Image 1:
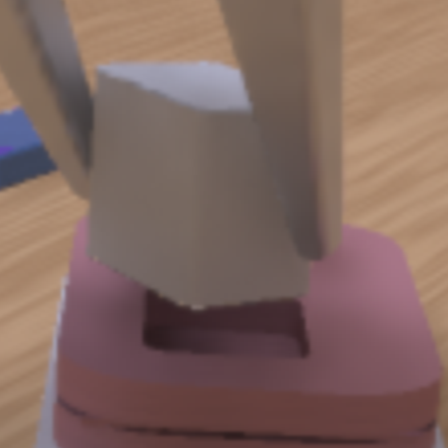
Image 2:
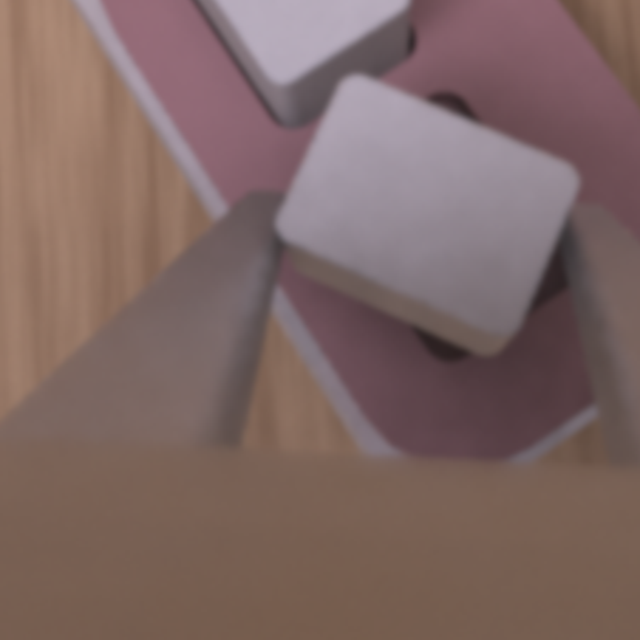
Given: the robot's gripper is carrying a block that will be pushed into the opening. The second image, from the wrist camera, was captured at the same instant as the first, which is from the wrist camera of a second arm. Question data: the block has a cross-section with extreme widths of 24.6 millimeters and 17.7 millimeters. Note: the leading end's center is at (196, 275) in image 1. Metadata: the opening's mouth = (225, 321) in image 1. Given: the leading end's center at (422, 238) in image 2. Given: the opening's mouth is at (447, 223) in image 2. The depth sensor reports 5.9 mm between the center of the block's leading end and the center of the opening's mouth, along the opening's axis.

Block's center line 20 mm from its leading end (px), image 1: (207, 114)
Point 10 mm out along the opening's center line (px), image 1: (231, 243)
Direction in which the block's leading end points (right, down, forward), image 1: [-0.14, 0.94, 0.31]
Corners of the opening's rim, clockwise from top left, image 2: (309, 174), (451, 81), (589, 273), (442, 373)
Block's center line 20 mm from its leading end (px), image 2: (426, 207)
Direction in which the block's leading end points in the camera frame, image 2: [0.05, 0.28, 0.96]
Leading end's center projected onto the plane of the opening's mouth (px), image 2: (421, 246)
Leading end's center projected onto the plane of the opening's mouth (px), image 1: (193, 321)
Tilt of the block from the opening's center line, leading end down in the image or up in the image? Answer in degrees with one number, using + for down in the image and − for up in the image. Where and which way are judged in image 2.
0
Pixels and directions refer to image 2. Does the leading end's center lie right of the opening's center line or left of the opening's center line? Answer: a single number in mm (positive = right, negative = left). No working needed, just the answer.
-2.9
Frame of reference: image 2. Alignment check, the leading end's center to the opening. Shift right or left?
Right
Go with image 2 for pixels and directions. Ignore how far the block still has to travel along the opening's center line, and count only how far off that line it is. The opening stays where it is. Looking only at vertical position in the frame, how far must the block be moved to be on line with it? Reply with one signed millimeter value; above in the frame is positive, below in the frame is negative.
+2.6 mm
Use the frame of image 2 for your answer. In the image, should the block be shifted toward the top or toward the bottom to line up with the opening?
Toward the top
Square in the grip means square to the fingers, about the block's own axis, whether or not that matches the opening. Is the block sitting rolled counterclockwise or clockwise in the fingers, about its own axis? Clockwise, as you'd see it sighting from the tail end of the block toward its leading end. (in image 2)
Clockwise
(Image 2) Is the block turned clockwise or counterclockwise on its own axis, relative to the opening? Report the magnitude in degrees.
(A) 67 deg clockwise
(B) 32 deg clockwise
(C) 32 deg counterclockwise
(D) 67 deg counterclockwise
C
